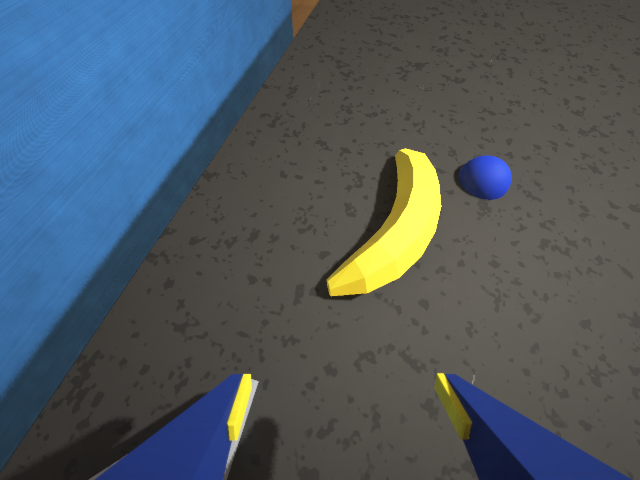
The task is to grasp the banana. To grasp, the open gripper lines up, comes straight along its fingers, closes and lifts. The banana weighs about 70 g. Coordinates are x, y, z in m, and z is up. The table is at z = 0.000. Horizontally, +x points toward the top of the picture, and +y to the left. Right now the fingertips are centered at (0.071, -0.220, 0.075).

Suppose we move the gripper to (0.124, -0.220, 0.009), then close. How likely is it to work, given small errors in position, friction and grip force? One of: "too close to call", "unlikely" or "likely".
unlikely

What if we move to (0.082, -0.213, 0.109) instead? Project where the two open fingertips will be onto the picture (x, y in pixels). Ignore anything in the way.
(204, 323) and (449, 323)

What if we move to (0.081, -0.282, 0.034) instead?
(401, 361) and (529, 361)

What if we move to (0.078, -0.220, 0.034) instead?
(269, 368) and (400, 368)
